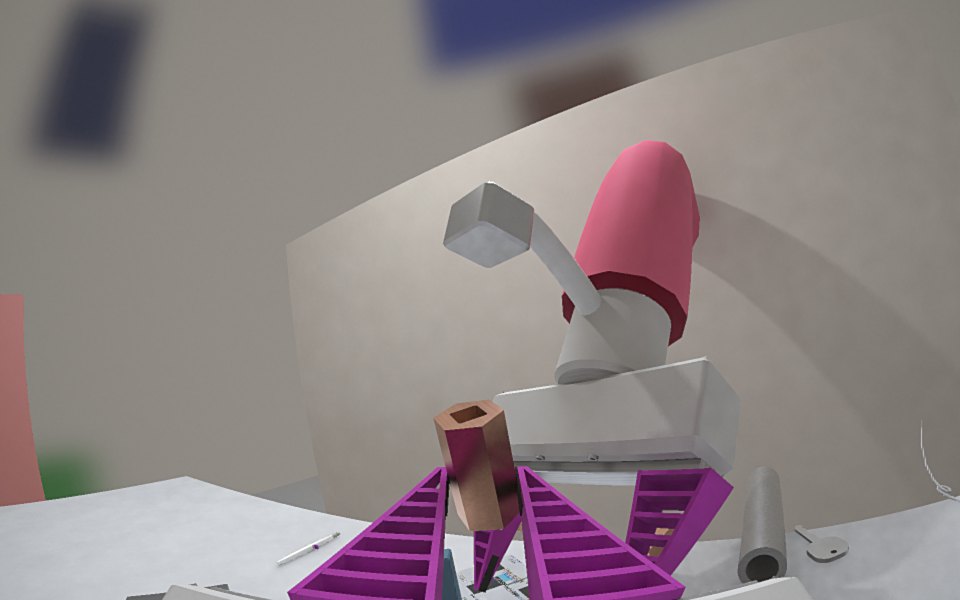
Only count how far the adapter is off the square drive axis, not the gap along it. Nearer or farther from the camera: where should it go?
nearer
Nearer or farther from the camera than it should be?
farther
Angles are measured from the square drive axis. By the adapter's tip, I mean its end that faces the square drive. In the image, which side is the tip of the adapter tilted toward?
Right
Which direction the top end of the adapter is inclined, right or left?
It is inclined to the left.
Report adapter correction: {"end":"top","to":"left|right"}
{"end":"top","to":"right"}
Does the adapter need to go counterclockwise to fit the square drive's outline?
No
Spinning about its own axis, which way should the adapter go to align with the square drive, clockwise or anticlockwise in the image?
It should go clockwise.
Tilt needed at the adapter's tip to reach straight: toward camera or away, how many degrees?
Toward, 17°
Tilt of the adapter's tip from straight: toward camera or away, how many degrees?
Away, 17°
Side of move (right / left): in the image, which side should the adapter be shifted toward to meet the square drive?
Left
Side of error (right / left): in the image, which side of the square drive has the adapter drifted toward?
Right
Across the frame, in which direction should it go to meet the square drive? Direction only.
left
